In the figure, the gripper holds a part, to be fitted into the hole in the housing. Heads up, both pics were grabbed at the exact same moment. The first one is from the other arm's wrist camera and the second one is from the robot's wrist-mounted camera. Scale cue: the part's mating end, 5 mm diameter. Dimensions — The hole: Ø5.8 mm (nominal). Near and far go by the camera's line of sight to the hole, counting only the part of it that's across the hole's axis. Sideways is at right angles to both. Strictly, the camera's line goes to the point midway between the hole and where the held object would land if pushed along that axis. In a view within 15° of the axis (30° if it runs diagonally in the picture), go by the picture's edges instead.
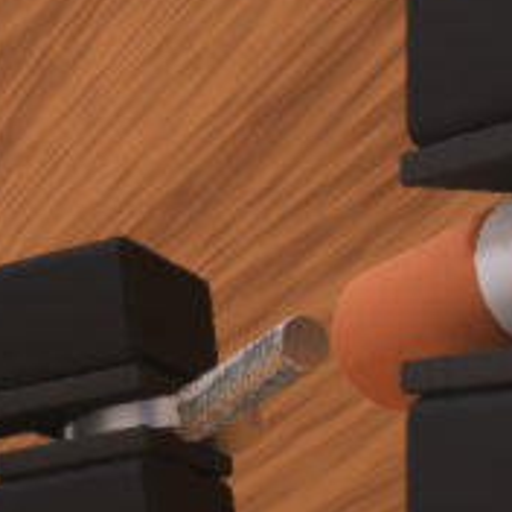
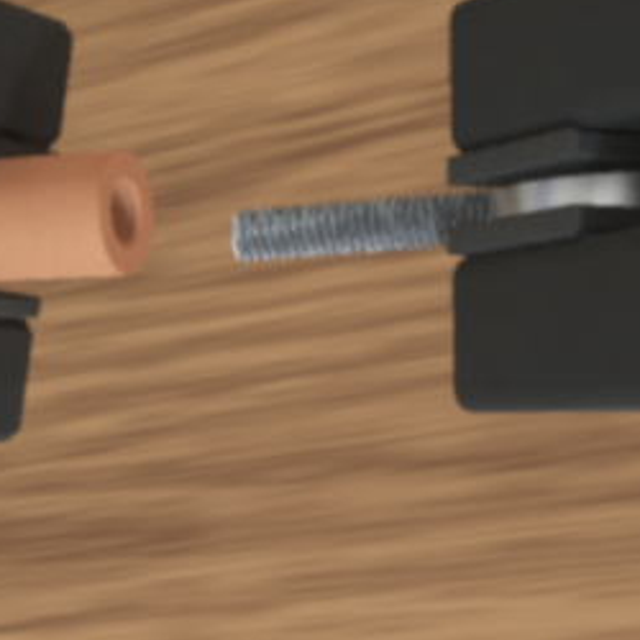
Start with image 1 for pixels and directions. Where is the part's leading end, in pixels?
(305, 341)
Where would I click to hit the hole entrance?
(395, 338)
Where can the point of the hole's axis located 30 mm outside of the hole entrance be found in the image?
(209, 421)
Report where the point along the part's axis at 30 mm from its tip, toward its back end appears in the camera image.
(169, 428)
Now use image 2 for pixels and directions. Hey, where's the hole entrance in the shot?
(126, 212)
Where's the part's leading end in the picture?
(239, 235)
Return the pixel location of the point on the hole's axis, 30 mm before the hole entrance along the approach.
(446, 192)
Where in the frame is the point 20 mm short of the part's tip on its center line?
(466, 218)
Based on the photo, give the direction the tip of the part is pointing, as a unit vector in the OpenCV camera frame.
[-0.92, 0.03, 0.40]
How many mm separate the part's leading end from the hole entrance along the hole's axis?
11.5 mm
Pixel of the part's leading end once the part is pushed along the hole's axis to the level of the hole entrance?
(122, 241)
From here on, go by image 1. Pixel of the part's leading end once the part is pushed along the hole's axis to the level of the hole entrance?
(382, 304)
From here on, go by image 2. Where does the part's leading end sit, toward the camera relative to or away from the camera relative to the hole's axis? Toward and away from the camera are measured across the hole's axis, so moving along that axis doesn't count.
toward
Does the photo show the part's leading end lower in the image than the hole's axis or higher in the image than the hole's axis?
lower
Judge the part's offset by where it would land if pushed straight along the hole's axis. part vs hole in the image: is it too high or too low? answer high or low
low
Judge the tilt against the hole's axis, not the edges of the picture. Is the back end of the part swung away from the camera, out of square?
Yes
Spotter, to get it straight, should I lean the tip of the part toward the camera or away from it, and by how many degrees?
Away from the camera, 5.7°
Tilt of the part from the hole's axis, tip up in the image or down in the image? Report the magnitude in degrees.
down, 1.1°
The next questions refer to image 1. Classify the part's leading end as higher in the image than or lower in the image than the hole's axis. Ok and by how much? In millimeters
higher, 2.9 mm
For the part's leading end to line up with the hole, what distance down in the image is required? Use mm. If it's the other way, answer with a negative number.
2.9
